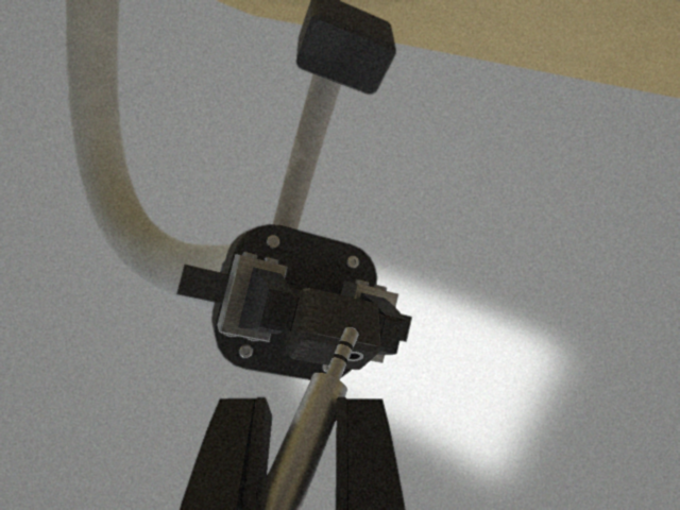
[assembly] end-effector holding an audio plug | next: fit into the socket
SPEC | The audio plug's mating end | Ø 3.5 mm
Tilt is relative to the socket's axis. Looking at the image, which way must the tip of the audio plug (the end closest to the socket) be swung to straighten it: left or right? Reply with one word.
left
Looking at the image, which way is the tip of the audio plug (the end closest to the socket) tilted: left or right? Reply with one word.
right
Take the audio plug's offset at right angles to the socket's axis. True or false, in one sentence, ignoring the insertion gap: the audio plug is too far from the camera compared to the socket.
False, it is not too far from the camera.
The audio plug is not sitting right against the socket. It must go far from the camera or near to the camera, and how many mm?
Far from the camera, by 27.6 mm.
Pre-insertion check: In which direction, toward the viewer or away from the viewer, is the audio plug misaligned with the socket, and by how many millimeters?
Toward the viewer, 27.6 mm
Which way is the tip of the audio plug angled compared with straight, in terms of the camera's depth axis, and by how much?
Away from the camera, 2°
